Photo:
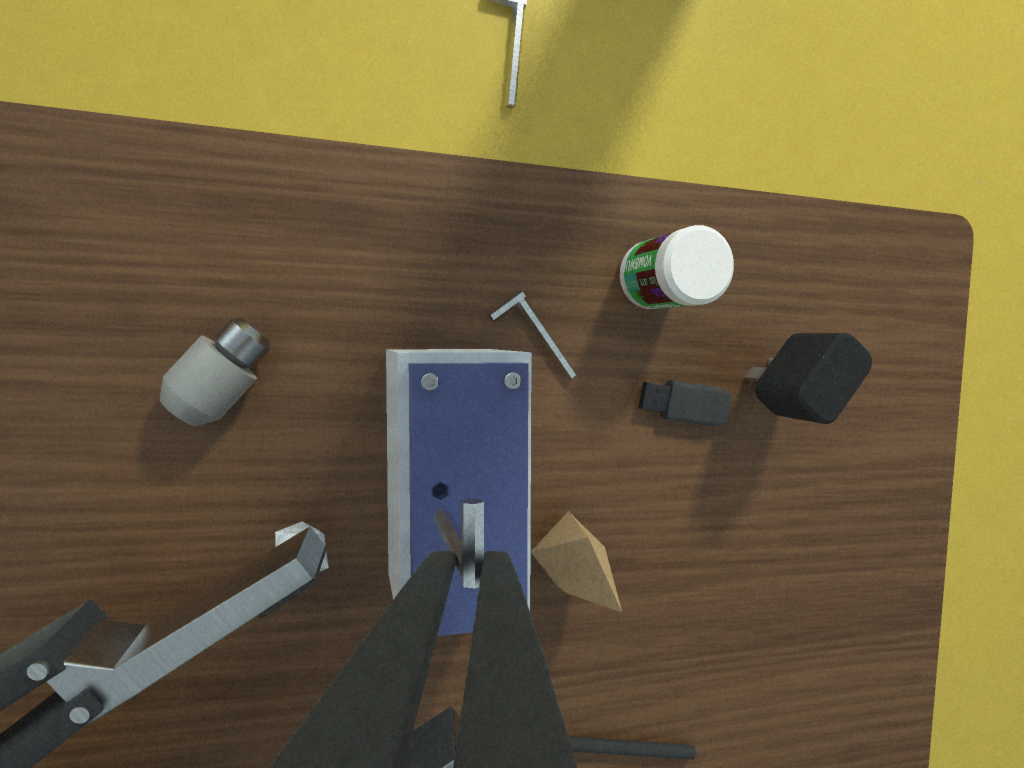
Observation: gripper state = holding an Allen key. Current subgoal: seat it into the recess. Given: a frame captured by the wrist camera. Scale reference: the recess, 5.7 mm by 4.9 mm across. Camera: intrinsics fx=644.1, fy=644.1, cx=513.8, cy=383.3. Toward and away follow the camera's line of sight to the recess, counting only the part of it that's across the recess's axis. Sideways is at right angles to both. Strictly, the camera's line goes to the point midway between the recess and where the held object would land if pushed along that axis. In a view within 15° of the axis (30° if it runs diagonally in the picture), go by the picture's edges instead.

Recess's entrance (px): [440, 491]
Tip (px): [442, 516]
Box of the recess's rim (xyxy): [432, 483, 448, 500]
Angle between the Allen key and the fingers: 15°
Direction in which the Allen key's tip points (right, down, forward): [-0.25, -0.07, 0.96]
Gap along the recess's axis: 31.4 mm
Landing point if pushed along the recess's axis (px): [427, 489]
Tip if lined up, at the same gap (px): [457, 519]
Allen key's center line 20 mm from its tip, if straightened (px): [454, 539]
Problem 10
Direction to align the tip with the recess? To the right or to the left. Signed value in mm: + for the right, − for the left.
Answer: 3.2
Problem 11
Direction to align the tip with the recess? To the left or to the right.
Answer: Right
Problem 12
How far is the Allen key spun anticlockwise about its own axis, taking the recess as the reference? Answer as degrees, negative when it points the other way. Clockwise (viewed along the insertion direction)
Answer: 0
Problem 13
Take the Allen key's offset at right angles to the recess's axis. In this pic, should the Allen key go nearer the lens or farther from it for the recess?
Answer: Farther
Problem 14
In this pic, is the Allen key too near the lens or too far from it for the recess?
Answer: Too near
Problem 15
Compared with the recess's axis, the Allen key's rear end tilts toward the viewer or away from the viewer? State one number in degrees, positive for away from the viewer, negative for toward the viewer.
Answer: 0
